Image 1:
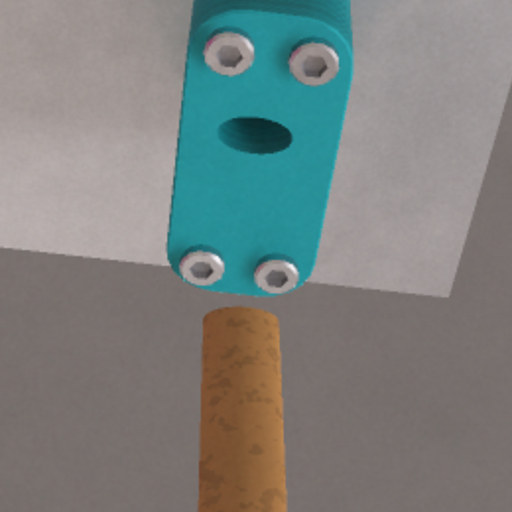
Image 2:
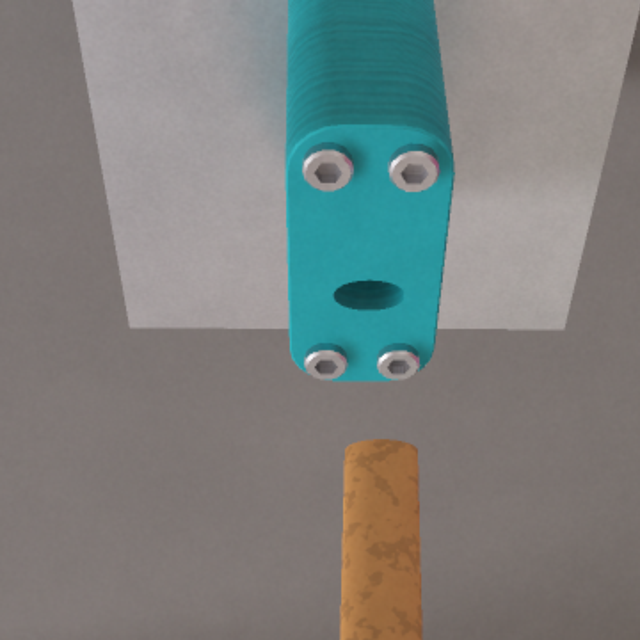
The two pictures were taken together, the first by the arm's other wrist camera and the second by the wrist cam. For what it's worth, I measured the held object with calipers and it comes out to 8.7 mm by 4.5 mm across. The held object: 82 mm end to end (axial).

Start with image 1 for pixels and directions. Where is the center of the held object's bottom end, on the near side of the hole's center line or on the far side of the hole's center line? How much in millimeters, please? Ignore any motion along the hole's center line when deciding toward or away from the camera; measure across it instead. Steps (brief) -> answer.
Image 1: leading end at [240, 321], hole at [254, 135]
Image 2: leading end at [381, 451], hole at [369, 295]
Let g be the gap along the axis, d the offset away from image 1's camera, and s the offset to the right in image 1
s ≈ -0.6 mm
In image 1 it looks 21.2 mm out along the axis: 0.55 g + 0.83 d = 21.2
In image 2 it looks 18.4 mm out along the axis: 0.69 g - 0.72 d + 0.01 s = 18.4
Solving: g = 31.5 mm, d = 4.7 mm
=> far side, 4.7 mm
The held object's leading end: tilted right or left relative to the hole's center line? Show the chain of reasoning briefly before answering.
Leading end at [240, 321]
20 mm back along its center line: [242, 451]
If it were straight, that would be at [234, 451]
The difference has a component of 7.8 px right
At about 9.75 px/mm, that's 7.8 / 9.75 = 0.8 mm
Its rear end leans asin(0.8 / 20) = 2° that way, so its leading end points left
=> left
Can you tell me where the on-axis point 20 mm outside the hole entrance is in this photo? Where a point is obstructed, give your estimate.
[250, 229]
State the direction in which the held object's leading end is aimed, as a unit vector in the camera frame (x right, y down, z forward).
[-0.01, -0.63, 0.77]
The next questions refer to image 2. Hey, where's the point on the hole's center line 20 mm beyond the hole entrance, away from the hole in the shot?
[374, 404]
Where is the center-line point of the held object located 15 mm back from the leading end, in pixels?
[381, 556]
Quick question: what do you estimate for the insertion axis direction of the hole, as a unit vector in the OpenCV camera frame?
[-0.04, -0.79, 0.61]
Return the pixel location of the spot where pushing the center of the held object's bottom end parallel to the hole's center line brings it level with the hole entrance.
[371, 270]
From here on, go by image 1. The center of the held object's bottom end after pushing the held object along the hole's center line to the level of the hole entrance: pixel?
[249, 164]
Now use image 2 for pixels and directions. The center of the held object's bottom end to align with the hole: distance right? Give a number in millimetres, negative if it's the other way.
-0.6
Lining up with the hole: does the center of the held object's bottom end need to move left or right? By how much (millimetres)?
left, 0.6 mm
